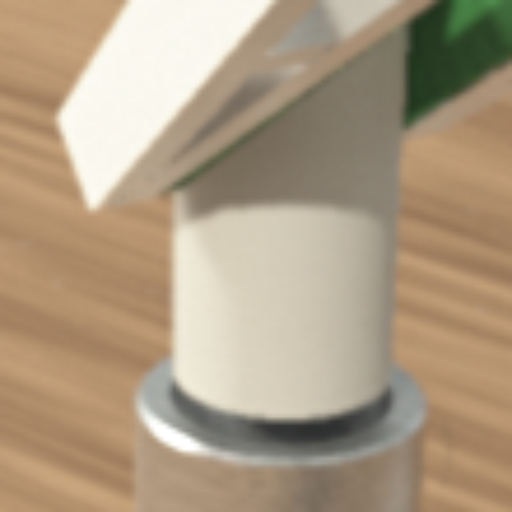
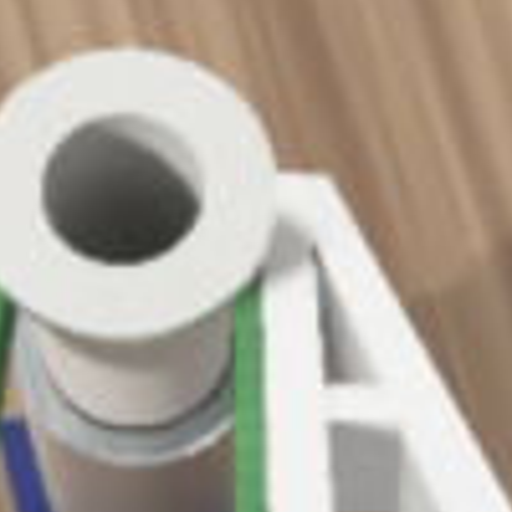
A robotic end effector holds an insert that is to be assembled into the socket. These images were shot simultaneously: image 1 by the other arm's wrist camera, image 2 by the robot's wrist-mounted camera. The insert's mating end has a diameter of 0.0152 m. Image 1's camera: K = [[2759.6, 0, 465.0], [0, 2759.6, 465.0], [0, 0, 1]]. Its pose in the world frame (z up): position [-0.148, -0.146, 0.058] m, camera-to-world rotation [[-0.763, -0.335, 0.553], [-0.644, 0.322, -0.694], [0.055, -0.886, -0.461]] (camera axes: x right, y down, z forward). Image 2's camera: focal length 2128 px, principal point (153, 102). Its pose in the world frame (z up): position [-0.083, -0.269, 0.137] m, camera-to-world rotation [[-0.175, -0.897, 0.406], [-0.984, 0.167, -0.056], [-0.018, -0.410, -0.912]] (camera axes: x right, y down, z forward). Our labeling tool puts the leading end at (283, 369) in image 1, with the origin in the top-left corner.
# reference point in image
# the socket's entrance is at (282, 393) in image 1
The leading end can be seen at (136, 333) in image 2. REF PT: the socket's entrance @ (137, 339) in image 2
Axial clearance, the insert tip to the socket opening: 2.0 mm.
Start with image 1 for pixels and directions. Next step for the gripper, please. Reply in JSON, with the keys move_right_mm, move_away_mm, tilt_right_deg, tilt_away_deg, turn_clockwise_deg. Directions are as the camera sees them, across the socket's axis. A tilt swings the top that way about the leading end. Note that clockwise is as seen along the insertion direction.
{"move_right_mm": 0.0, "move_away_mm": 0.1, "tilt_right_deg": 0, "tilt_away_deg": 0, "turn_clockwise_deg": 0}
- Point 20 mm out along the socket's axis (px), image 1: (289, 125)
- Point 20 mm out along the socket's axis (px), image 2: (130, 254)
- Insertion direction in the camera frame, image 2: [0.02, 0.41, 0.91]
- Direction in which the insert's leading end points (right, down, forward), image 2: [0.02, 0.41, 0.91]
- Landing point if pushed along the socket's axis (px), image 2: (136, 340)
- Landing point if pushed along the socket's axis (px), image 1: (282, 394)
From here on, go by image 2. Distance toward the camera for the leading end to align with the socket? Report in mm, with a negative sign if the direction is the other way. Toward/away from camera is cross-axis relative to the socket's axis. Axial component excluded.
-0.1
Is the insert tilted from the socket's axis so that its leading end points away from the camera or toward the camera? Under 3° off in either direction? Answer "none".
none
